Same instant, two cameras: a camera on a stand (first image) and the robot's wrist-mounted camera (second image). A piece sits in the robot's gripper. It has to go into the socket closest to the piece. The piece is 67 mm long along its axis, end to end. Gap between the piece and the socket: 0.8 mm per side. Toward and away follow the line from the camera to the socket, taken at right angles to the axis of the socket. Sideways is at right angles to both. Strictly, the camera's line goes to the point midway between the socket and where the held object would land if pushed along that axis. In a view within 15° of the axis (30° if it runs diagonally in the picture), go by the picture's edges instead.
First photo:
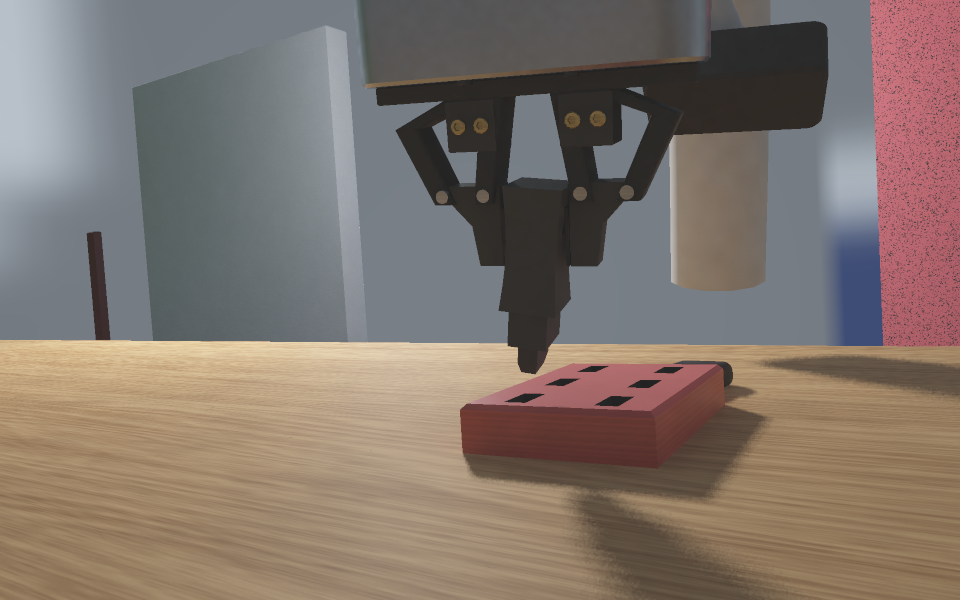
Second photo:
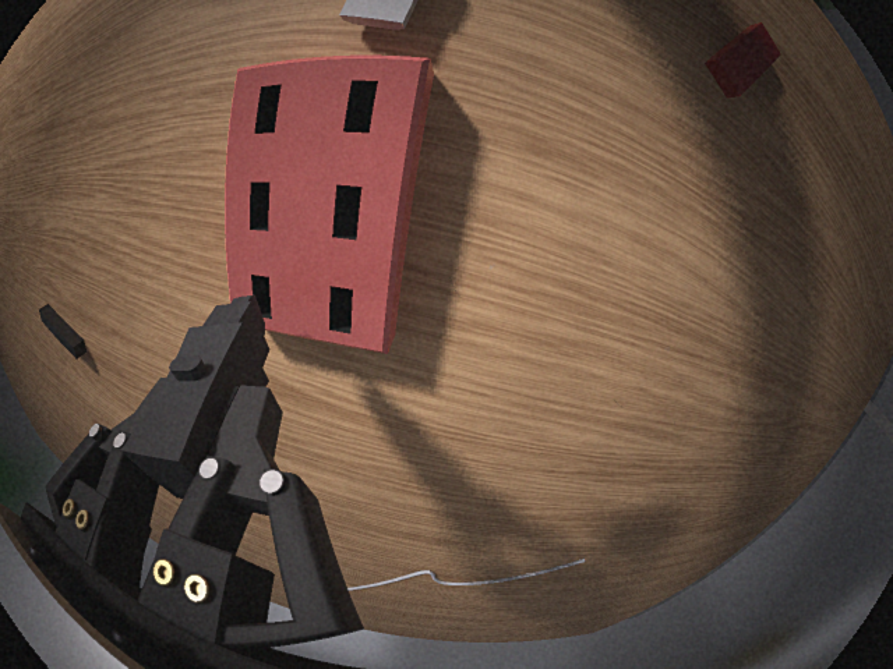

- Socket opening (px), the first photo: (525, 397)
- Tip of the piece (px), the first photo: (532, 367)
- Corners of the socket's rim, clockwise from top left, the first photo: (503, 402), (524, 393), (545, 393), (525, 402)
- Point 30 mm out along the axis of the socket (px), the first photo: (520, 316)
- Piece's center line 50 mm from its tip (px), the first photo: (538, 233)
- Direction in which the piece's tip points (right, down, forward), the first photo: [-0.02, 0.95, 0.30]
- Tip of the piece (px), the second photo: (253, 309)
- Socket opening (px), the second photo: (261, 297)
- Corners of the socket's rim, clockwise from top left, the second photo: (251, 274), (269, 276), (271, 319), (254, 315)
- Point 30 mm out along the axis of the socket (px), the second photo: (215, 332)
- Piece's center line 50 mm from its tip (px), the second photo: (198, 424)
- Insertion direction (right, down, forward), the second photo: [0.06, -0.46, 0.89]
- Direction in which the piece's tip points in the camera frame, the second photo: [-0.10, -0.63, 0.77]
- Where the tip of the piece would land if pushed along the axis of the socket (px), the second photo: (269, 297)
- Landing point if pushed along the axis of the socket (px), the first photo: (534, 398)
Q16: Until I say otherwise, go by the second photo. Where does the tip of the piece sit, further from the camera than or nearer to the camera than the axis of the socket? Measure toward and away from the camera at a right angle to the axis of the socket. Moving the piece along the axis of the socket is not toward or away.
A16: Nearer
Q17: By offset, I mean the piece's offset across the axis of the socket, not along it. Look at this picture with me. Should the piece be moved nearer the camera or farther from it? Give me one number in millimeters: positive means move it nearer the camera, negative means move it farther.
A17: -3.2 mm
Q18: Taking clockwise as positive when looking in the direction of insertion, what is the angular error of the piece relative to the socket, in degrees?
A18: -9°
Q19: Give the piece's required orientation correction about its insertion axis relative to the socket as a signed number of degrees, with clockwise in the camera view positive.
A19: 9°
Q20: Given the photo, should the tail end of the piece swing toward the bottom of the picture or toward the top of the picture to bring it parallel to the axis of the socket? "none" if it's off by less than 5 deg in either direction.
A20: Up
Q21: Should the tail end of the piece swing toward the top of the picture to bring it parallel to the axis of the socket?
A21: Yes
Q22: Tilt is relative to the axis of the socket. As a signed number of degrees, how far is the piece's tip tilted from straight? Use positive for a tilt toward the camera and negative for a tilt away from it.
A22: -3°
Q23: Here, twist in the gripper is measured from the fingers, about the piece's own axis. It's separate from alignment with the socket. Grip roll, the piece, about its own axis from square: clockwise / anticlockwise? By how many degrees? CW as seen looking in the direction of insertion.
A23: 0 deg
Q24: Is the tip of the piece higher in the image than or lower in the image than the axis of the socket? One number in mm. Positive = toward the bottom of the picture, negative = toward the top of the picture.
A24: +2.1
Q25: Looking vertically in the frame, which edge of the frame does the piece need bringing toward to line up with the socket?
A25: The top edge
